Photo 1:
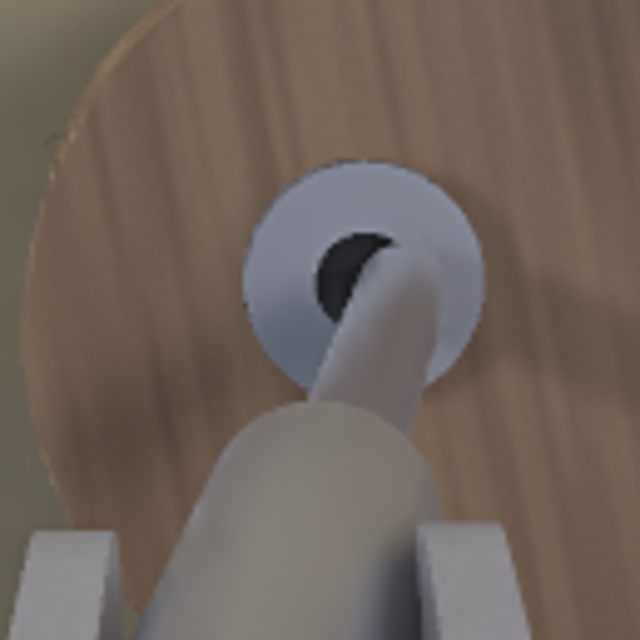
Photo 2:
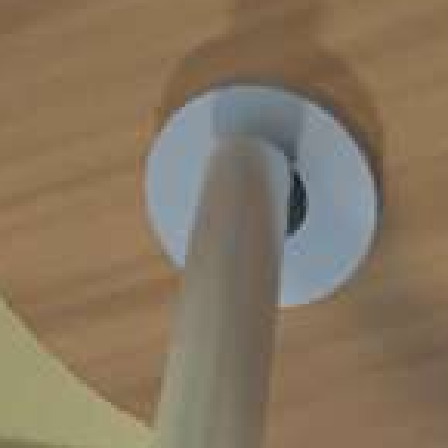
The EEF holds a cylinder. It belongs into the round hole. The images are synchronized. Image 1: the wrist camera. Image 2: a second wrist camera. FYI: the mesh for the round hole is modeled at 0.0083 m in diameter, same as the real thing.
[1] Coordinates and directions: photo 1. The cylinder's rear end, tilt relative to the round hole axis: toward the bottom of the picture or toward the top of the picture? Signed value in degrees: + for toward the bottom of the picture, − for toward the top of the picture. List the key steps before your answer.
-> Tip at (404, 287)
50 mm back along its center line: (312, 551)
If it were straight, that would be at (509, 431)
The difference has a component of 123.6 px toward the bottom of the picture
At about 17.16 px/mm, that's 123.6 / 17.16 = 7.2 mm
Its rear end leans asin(7.2 / 50) = 8° that way, so its tip points toward the top of the picture
=> 8

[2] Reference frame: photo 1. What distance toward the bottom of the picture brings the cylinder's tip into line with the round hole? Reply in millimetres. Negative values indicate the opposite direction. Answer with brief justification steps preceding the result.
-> Tip at (404, 287), round hole at (365, 282)
Gap along the axis ≈ 1.7 mm
Pushed straight in, it lands at (402, 283)
Its miss has a component of 1.1 px toward the bottom of the picture
Scale that way ≈ 12.28 px/mm
Offset = 1.1 / 12.28 = 0.1 mm
=> -0.1
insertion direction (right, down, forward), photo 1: [-0.08, 0.03, 1.00]
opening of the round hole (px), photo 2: (259, 198)
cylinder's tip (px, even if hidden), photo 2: (247, 171)
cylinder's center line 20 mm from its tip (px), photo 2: (225, 318)
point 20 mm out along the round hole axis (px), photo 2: (187, 297)
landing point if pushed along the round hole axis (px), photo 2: (252, 163)

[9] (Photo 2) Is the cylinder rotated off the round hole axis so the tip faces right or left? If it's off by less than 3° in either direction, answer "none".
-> left

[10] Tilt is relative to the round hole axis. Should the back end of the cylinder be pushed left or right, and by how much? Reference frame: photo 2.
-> Left, 11°
